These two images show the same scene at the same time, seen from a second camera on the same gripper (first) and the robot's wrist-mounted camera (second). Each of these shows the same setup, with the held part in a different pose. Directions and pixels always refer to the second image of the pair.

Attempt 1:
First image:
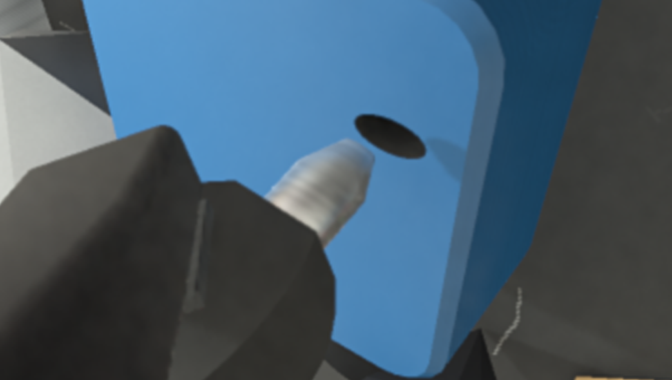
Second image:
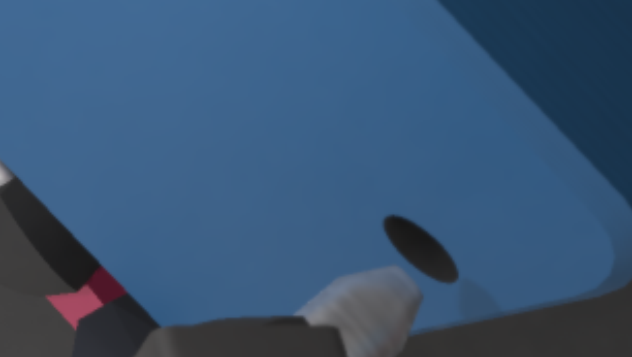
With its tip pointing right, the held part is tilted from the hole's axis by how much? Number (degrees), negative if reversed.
13
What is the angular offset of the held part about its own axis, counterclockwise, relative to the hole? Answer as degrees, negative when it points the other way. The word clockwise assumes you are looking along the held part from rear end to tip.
1
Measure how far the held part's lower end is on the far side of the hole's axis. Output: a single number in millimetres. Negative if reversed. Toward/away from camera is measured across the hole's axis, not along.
-2
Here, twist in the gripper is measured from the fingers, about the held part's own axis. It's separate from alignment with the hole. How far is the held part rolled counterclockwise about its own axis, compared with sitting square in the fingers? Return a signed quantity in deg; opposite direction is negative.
-22
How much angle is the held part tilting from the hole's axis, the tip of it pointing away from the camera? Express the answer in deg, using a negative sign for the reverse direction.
-12

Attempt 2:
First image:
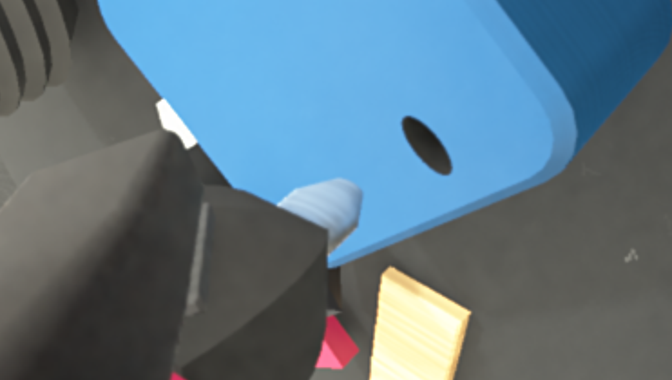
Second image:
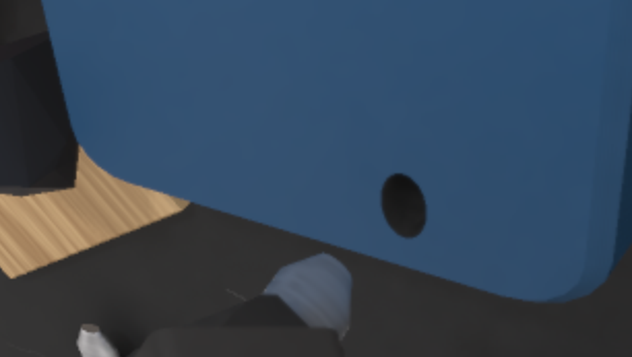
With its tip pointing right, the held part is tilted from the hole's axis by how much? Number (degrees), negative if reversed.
-4
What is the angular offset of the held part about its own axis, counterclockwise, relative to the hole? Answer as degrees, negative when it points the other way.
42
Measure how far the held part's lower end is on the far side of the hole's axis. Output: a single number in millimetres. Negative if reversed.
-2
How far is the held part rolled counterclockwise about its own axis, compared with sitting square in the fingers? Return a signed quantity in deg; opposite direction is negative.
-20
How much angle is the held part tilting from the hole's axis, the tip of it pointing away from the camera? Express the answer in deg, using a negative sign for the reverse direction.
3

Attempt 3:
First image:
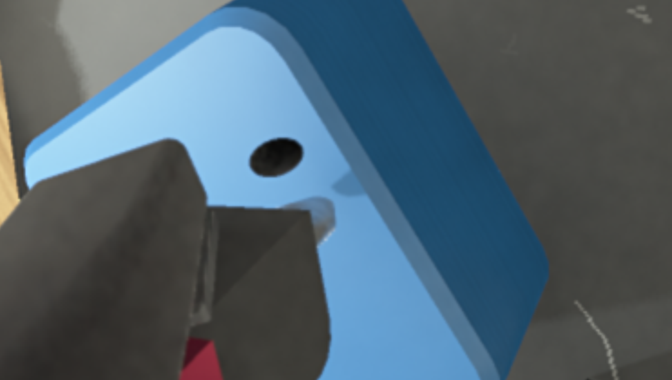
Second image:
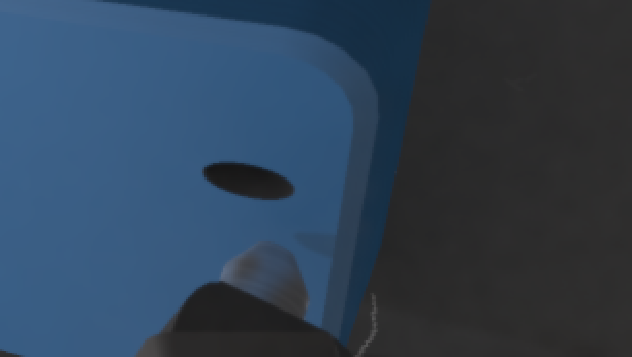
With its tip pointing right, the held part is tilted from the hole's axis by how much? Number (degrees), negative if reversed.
-3
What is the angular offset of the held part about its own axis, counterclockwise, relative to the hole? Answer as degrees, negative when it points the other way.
-23
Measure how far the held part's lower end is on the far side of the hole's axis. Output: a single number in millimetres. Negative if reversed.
6
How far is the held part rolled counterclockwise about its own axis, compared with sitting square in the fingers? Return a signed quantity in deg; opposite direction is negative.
-5
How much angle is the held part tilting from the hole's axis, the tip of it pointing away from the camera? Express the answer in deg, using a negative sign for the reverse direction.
4

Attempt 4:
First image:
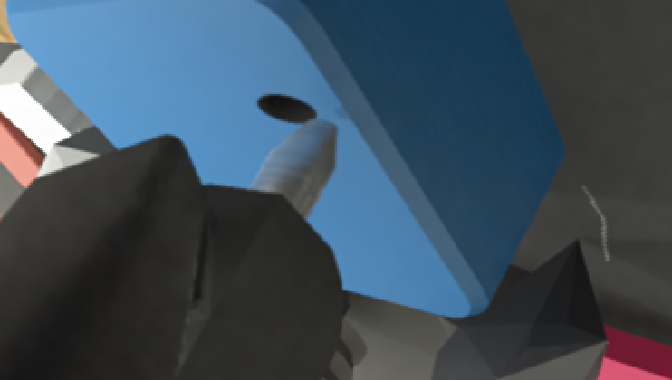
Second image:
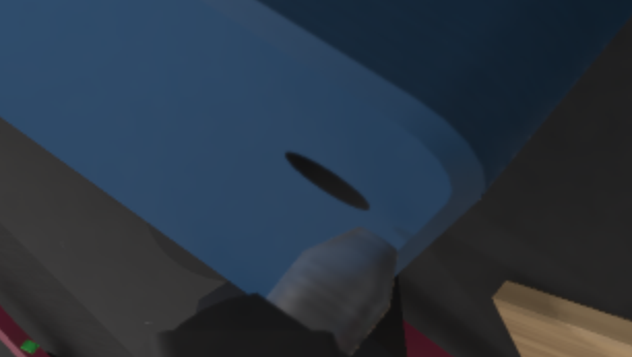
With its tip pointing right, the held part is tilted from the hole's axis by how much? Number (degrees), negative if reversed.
-1
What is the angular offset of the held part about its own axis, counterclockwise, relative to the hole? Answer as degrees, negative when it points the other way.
0
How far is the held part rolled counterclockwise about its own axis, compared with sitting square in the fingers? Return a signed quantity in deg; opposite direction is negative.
0
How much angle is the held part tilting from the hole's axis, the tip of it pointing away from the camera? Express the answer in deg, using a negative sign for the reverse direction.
-4

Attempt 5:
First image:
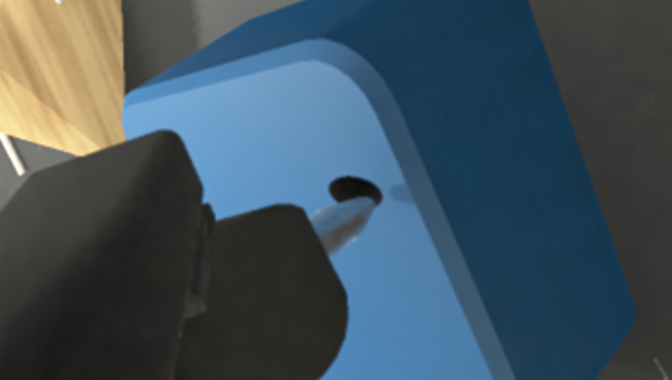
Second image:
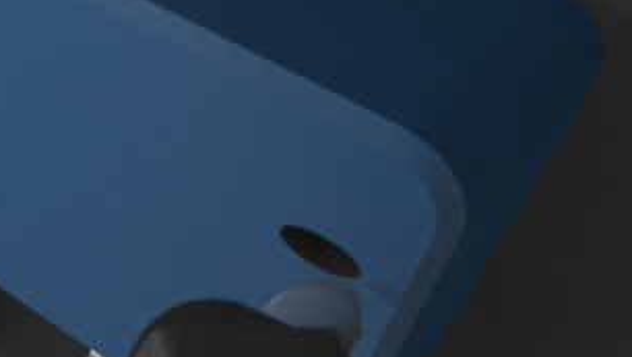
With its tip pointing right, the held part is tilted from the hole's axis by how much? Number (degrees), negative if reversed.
-2
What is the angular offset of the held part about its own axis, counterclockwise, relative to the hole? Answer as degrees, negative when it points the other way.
8
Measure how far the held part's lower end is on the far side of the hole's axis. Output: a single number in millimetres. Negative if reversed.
-1
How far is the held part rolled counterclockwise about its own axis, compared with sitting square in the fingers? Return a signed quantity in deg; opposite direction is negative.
18
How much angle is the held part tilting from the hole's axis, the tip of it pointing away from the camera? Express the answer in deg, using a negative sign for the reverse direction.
6

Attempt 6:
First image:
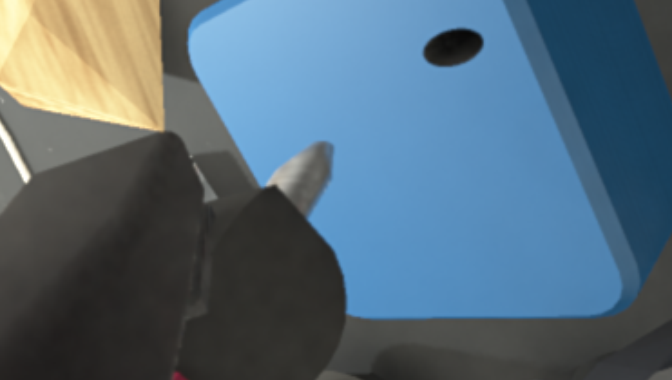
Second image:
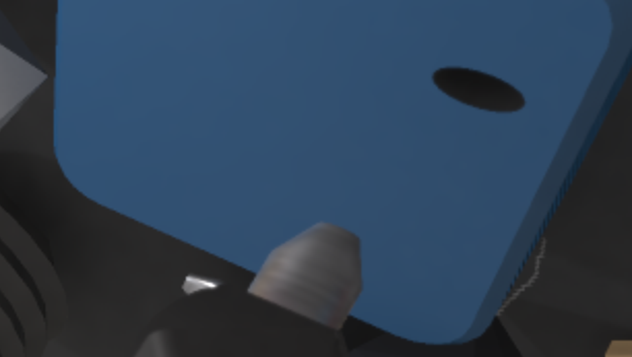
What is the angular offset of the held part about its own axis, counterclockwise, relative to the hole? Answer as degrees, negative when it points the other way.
1
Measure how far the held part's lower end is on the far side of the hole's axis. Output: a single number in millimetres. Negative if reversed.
0
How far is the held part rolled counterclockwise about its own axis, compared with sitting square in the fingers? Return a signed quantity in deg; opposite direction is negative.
15
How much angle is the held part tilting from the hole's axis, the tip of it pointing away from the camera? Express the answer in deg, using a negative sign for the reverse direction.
-13
